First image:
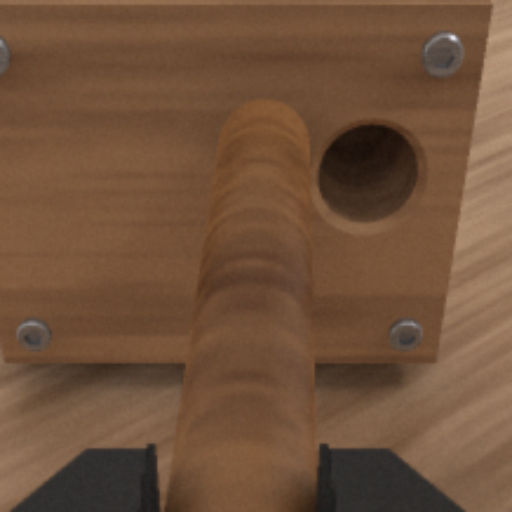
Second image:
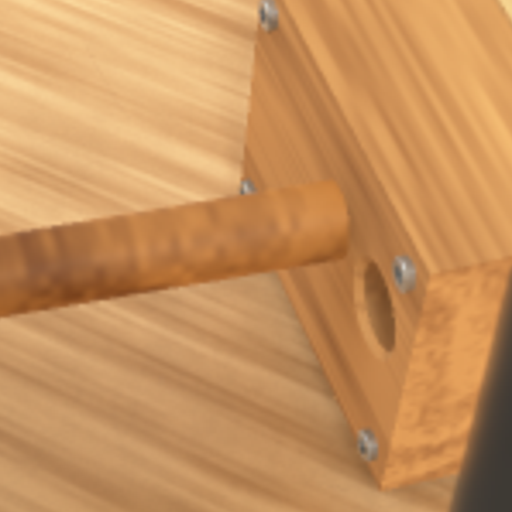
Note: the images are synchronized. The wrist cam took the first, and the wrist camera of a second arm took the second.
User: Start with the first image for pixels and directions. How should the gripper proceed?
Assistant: Tilt the held peg's back end 2° right, pivoting on its leading end. Shift the held peg 13.2 mm right and 7.3 mm farther from the camera. Then guide it straight in.
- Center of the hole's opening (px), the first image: (368, 179)
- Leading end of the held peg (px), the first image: (264, 147)
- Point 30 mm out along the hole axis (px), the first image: (391, 291)
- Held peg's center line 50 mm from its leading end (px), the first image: (251, 348)
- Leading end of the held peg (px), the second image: (335, 219)
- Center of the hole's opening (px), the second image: (373, 308)
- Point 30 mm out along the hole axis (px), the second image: (180, 351)
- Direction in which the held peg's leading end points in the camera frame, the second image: [0.98, -0.18, 0.10]
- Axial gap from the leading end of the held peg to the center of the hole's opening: 1.2 mm
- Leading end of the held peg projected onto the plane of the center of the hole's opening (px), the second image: (343, 218)
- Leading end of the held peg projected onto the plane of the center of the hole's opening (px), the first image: (263, 143)
